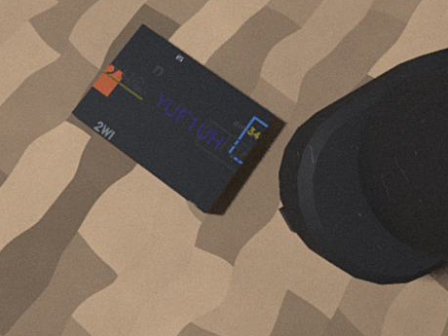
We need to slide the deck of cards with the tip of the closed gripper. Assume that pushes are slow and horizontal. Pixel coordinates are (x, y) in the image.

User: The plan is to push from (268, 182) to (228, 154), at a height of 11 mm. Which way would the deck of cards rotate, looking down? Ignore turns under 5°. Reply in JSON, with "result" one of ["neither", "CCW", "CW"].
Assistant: {"result": "neither"}
